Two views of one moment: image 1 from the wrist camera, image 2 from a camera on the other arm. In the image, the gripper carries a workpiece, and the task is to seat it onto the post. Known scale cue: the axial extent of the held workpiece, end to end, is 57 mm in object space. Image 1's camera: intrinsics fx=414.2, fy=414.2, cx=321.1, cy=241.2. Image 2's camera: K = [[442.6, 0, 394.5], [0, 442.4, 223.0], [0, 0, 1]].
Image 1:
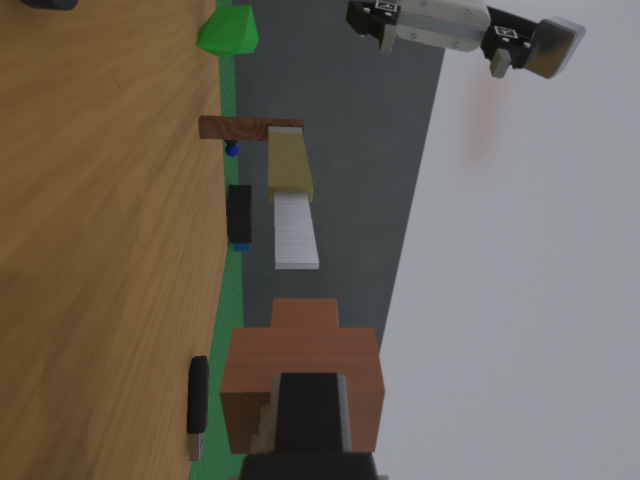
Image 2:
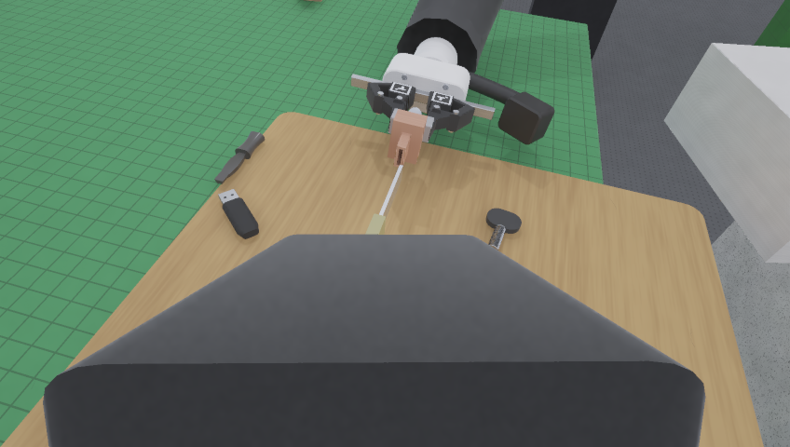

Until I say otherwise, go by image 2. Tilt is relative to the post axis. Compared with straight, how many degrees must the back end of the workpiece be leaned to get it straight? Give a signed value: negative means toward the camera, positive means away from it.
-5°
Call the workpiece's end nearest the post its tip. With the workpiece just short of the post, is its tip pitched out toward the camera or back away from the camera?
Out toward the camera
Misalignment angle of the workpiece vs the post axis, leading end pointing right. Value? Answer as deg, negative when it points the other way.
2
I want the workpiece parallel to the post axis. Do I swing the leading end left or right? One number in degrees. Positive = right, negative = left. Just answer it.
-2
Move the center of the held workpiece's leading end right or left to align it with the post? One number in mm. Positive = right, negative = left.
4.5
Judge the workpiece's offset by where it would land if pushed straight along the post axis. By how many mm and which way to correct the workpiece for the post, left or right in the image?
4.5 mm right
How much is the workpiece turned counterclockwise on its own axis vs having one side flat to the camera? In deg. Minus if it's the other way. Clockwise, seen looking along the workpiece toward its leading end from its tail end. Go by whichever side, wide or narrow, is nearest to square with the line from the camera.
-8
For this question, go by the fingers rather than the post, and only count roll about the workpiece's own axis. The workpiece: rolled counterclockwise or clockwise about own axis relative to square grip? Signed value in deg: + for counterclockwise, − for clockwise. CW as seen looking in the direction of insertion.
0
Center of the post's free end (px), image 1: [297, 266]
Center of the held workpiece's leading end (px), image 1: [304, 306]
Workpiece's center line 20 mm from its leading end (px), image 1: [304, 366]
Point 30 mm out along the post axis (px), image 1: [304, 341]
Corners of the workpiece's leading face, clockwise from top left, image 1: [273, 297], [336, 297], [335, 315], [274, 315]
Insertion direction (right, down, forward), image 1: [-0.10, -0.53, 0.84]
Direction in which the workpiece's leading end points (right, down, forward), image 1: [-0.02, -0.56, 0.83]
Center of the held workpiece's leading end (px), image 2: [399, 157]
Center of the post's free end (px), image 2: [400, 172]
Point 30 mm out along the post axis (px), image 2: [411, 145]
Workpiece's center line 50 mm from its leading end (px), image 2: [413, 120]
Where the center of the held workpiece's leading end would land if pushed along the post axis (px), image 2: [394, 169]
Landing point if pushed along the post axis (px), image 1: [301, 277]
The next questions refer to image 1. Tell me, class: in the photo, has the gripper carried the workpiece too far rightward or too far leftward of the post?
It has carried it too far rightward.
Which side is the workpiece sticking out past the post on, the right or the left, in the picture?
right
